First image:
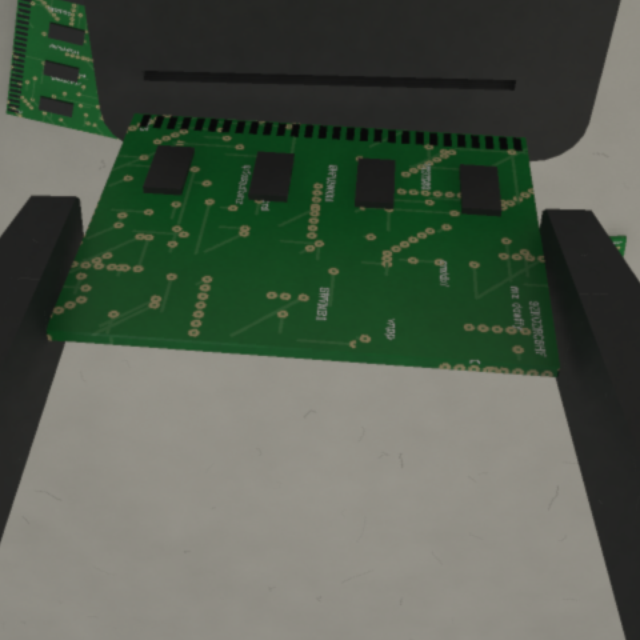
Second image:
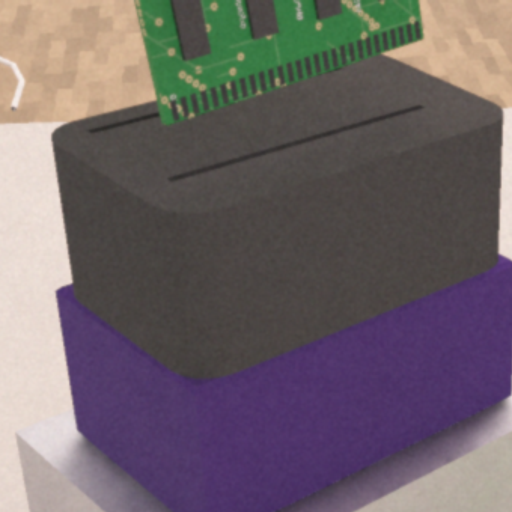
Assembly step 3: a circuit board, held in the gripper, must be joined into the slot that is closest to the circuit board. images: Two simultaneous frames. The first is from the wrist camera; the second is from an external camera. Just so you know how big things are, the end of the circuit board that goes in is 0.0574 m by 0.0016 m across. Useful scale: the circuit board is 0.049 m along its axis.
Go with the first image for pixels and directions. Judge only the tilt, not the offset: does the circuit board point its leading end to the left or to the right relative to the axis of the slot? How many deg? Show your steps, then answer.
Leading end at (328, 129)
30 mm back along its center line: (312, 253)
If it were straight, that would be at (326, 275)
The difference has a component of 14.4 px to the left
At about 7.93 px/mm, that's 14.4 / 7.93 = 1.8 mm
Its tail end leans asin(1.8 / 30) = 3° that way, so its leading end points to the right
Answer: Right, 3°
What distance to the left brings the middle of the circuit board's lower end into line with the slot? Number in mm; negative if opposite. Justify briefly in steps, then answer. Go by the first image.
Leading end at (328, 129), slot at (329, 80)
Gap along the axis ≈ 12.1 mm
Pushed straight in, it lands at (328, 80)
Its miss has a component of 0.2 px to the left
Scale that way ≈ 6.46 px/mm
Offset = 0.2 / 6.46 = 0.0 mm
Answer: 0.0
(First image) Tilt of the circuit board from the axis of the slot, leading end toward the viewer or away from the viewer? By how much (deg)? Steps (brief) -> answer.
Leading end at (328, 129)
30 mm back along its center line: (312, 253)
If it were straight, that would be at (326, 275)
The difference has a component of 21.0 px toward the viewer
At about 5.59 px/mm, that's 21.0 / 5.59 = 3.8 mm
Its tail end leans asin(3.8 / 30) = 7° that way, so its leading end points away from the viewer
Answer: Away, 7°
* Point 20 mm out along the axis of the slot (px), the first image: (328, 163)
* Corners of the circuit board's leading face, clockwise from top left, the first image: (140, 113), (519, 136), (518, 146), (141, 122)
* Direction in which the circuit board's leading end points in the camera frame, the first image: [0.08, -0.62, 0.78]
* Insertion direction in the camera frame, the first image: [0.02, -0.71, 0.70]
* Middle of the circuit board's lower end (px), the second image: (301, 79)
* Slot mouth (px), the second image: (304, 140)
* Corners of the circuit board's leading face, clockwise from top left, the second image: (166, 122), (415, 39), (420, 40), (171, 124)
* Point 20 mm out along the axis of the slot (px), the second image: (299, 37)
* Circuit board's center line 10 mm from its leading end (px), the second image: (292, 25)
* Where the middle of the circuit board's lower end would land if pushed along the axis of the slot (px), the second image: (304, 140)
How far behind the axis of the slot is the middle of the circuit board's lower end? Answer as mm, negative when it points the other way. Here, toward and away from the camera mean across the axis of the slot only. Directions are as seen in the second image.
-0.1
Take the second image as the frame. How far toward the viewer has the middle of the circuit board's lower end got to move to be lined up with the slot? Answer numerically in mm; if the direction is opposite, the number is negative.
-0.1
